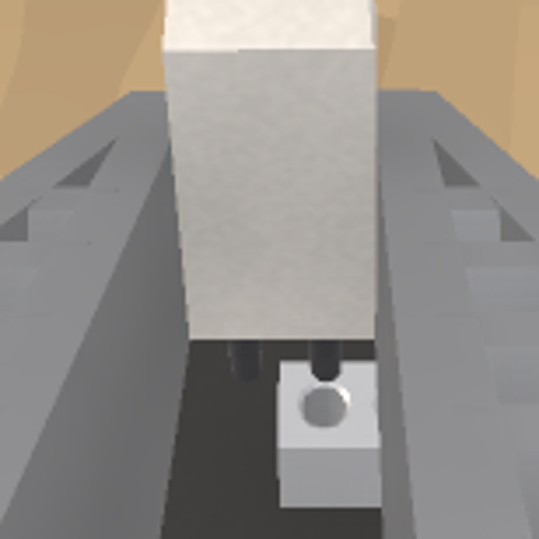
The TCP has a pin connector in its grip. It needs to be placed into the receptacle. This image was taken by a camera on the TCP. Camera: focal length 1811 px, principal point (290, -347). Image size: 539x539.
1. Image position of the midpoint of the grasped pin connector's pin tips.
(286, 368)
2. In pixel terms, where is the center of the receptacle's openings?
(362, 404)
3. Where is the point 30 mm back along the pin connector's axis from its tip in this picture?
(272, 46)
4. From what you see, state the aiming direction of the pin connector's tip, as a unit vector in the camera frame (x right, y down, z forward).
[0.02, 0.81, 0.58]
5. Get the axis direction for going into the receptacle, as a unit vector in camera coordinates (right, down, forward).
[0.02, 0.81, 0.59]
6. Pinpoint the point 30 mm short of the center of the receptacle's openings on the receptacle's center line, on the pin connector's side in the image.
(362, 109)
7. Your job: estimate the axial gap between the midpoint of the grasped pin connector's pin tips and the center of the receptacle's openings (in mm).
7.7 mm
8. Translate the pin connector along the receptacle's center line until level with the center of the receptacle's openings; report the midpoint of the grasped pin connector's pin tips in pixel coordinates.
(289, 434)
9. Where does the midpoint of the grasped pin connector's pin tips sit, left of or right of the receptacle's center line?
left
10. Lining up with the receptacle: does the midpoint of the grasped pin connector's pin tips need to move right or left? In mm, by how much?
right, 4.9 mm
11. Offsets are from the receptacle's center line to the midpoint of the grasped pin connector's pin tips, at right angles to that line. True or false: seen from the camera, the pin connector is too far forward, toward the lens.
True
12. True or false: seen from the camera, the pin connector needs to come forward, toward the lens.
False
